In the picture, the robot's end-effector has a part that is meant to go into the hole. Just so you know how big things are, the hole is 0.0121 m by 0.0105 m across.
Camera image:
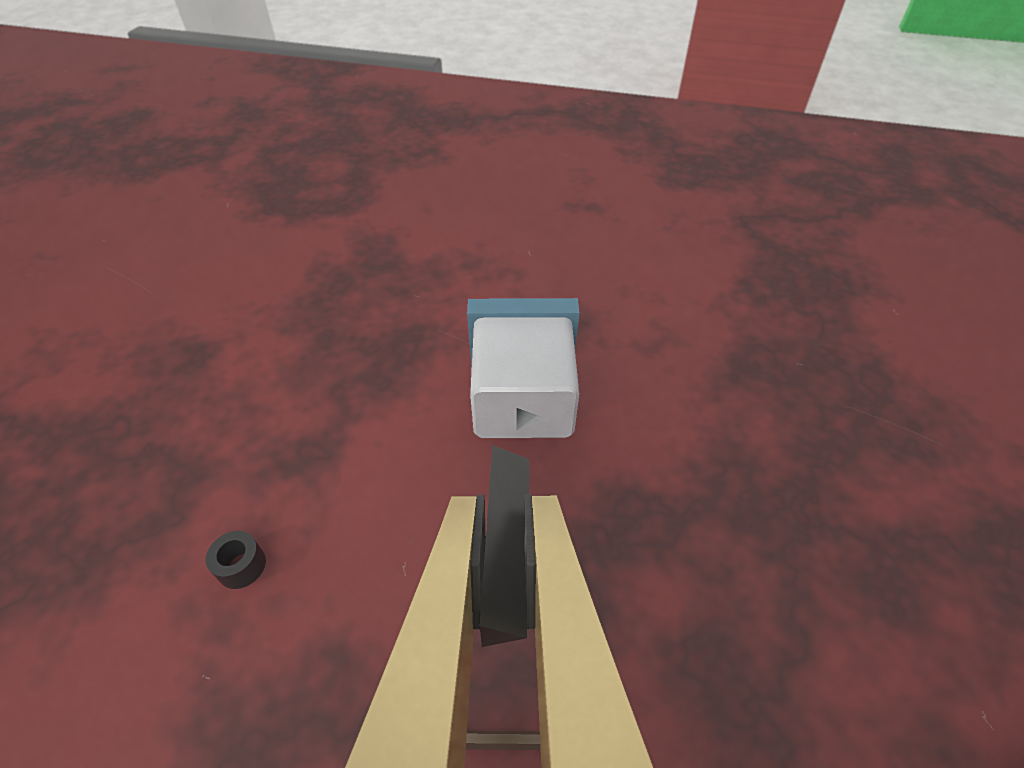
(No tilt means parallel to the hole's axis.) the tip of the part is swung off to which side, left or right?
right
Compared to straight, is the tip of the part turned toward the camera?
No
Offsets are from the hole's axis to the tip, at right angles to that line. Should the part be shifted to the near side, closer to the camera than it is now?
No
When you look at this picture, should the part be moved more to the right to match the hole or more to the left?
right
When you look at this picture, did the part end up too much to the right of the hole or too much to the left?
left
